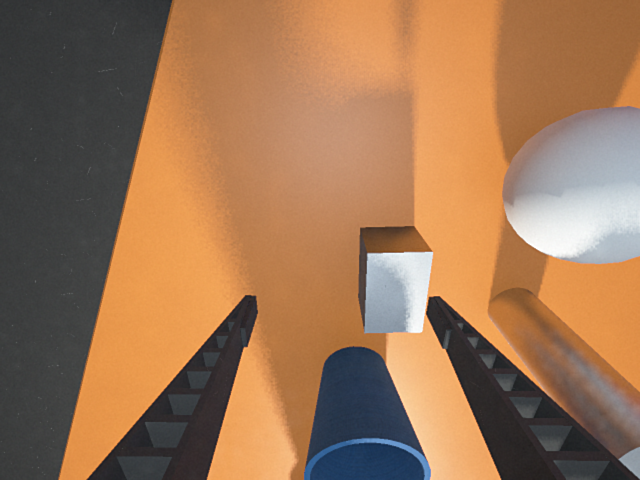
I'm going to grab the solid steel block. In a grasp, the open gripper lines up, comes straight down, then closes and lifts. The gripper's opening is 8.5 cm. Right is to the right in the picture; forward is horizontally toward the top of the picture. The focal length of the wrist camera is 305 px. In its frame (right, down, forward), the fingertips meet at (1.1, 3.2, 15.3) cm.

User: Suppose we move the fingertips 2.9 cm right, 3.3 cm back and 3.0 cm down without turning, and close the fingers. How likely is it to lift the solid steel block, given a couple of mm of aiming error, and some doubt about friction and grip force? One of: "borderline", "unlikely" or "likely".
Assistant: likely

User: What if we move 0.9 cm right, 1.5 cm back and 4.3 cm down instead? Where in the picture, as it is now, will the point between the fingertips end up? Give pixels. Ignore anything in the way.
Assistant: (351, 283)

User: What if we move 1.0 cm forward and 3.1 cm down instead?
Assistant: (339, 257)

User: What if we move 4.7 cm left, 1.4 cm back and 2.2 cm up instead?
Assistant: (241, 359)
